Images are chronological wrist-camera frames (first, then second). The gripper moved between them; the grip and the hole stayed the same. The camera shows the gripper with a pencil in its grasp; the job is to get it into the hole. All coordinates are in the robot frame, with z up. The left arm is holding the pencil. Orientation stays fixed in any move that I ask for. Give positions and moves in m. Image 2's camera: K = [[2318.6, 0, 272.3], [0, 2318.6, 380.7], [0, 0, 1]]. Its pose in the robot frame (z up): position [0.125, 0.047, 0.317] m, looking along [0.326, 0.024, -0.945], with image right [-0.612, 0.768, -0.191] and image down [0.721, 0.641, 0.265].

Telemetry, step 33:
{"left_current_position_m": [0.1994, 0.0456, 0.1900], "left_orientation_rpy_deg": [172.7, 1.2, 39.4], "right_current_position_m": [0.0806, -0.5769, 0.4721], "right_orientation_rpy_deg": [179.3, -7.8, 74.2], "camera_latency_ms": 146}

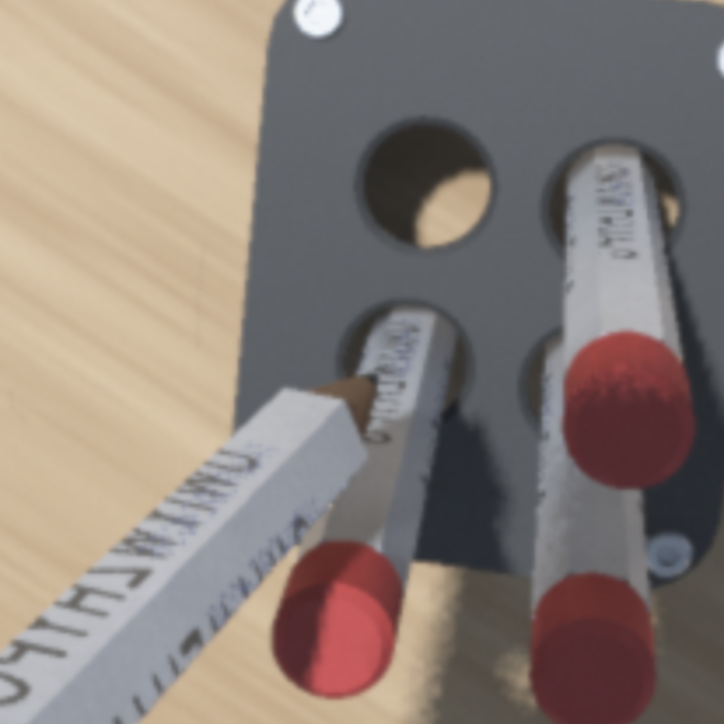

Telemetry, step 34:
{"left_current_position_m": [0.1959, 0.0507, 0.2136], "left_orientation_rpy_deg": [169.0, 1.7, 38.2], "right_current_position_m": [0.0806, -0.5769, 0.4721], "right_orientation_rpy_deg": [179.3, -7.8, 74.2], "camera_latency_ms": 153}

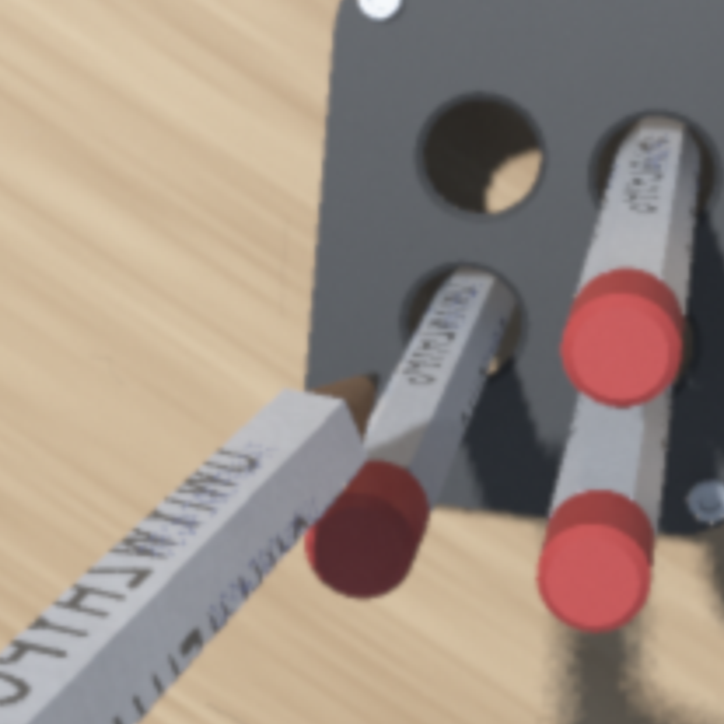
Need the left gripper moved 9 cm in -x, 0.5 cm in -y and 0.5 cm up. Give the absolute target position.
[0.1059, 0.0457, 0.2186]

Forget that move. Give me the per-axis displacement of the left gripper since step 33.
[-0.0035, 0.0051, 0.0236]
